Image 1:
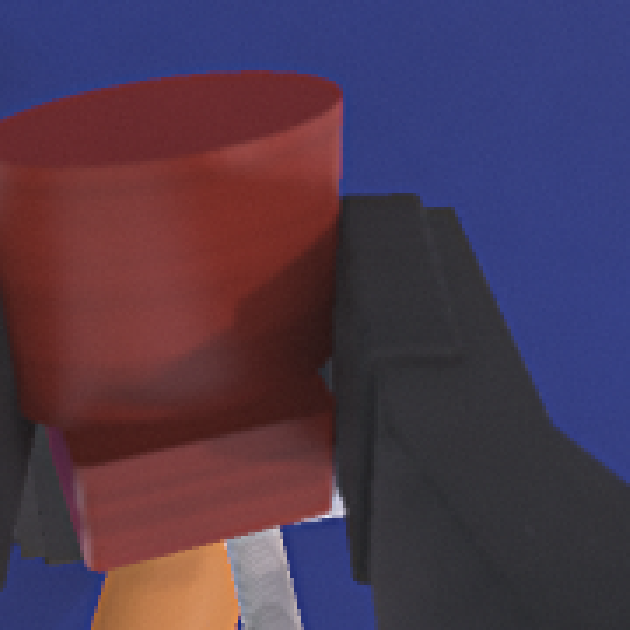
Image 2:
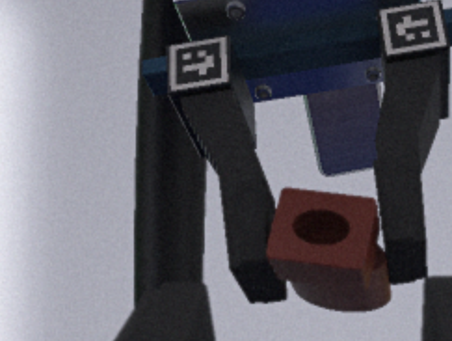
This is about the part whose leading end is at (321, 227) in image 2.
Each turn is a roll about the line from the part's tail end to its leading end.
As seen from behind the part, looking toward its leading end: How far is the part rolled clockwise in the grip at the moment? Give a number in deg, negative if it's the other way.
-17
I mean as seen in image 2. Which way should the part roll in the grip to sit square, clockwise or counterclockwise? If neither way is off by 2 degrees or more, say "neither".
counterclockwise
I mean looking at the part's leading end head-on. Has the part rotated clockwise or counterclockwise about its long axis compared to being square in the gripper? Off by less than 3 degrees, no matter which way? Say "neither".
clockwise
